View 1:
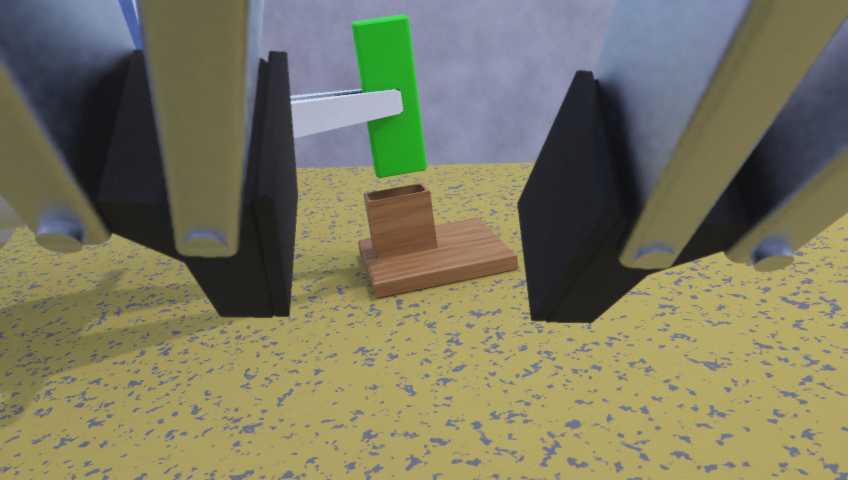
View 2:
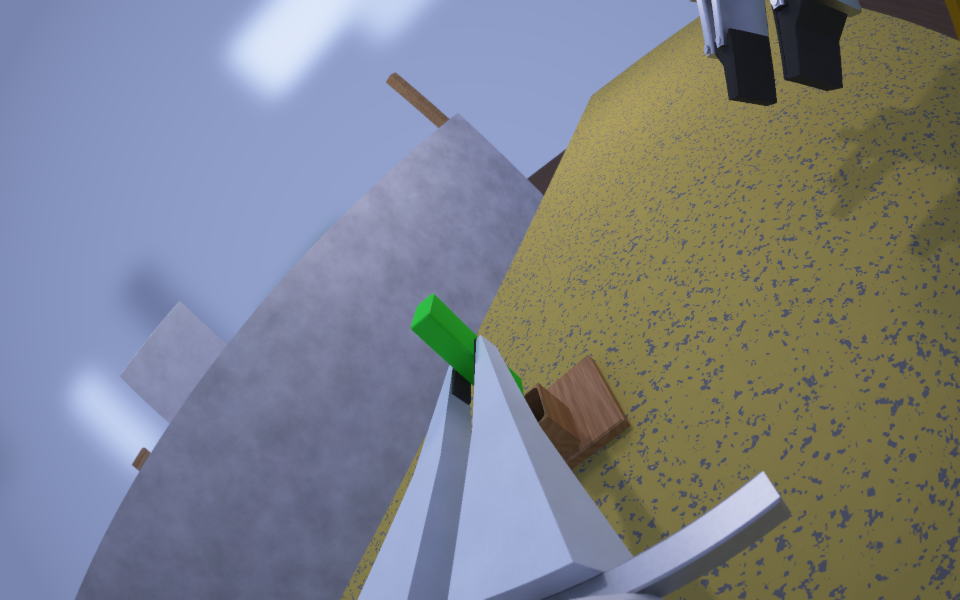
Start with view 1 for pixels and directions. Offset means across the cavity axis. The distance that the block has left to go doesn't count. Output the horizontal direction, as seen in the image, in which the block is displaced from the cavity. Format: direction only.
right
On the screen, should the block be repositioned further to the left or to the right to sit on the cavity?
It should be repositioned further to the left.
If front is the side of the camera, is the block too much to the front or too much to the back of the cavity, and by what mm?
Too much to the back, 2.3 mm.
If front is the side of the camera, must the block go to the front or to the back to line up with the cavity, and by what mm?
To the front, 2.3 mm.
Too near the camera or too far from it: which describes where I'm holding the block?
Too far from it.
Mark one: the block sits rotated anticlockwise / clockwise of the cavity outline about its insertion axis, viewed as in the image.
clockwise
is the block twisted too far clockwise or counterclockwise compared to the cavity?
clockwise
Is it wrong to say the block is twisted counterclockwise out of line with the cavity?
Yes
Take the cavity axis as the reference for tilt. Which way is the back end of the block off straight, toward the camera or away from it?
Toward the camera, by 5°.
